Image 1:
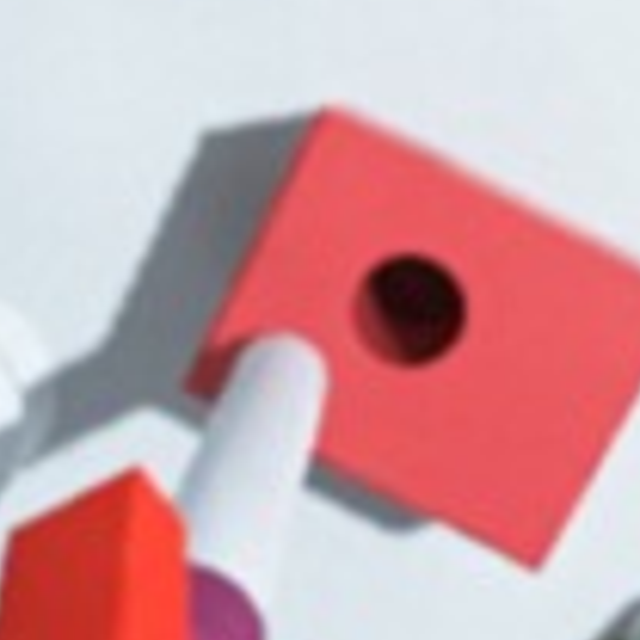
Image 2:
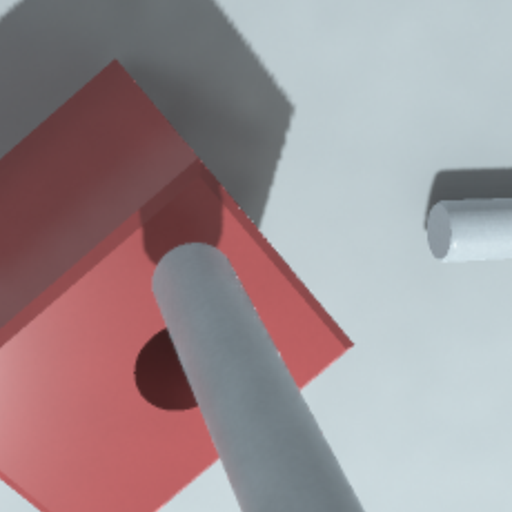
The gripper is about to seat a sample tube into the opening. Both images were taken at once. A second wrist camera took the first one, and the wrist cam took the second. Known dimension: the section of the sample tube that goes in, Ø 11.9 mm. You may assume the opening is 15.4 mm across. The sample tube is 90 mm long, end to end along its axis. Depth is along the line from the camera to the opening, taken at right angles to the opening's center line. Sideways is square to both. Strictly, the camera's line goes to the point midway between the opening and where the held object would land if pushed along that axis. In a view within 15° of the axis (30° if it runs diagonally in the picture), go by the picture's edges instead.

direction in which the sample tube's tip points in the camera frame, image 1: [0.17, -0.34, 0.93]
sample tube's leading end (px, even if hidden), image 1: (280, 377)
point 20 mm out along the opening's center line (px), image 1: (403, 332)
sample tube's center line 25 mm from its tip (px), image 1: (258, 438)
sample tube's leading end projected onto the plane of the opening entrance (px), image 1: (286, 369)
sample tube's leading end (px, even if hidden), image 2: (192, 279)
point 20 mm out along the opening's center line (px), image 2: (222, 433)
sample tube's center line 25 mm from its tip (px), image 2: (228, 357)
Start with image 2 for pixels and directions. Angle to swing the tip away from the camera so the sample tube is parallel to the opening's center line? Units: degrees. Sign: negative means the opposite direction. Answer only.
-4
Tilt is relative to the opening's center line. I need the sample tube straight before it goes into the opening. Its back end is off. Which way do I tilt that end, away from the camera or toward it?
Away from the camera.
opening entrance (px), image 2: (182, 367)
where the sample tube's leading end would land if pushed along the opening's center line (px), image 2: (179, 260)
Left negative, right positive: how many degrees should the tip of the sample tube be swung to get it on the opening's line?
-4°
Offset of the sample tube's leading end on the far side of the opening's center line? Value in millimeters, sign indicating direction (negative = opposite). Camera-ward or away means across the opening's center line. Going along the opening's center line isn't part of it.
-16.1
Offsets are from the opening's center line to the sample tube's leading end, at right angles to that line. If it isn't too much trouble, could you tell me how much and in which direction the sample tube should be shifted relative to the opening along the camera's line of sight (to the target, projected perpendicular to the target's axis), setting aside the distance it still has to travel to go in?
16.1 mm away from the camera
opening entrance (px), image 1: (409, 310)
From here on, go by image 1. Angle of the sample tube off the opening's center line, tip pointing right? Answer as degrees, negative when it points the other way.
-1
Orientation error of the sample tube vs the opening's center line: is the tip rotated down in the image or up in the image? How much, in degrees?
6° up
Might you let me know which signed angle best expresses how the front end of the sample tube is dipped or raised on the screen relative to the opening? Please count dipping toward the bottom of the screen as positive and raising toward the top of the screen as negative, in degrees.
-6°
